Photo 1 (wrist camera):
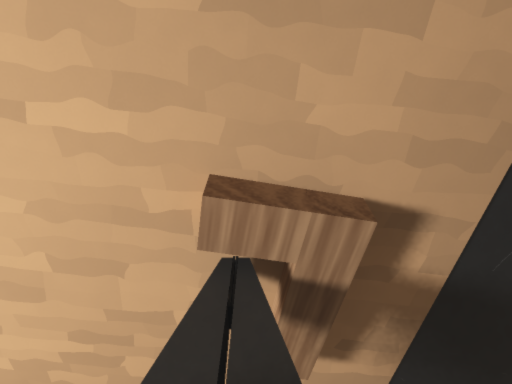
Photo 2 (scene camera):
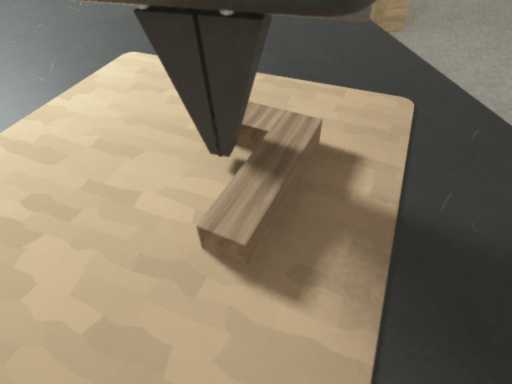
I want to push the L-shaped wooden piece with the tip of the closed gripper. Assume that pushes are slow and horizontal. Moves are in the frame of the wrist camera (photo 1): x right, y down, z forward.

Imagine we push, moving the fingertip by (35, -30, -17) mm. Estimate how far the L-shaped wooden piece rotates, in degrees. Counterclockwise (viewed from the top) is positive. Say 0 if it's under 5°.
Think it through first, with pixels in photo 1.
The push goes from (236, 266) to (326, 198).
In photo 1, it goes mostly right.
The center of mass is at (293, 276).
The push's line passes above the center of mass.
Pushing right, above the center of mass, turns it clockwise.
Answer: -32
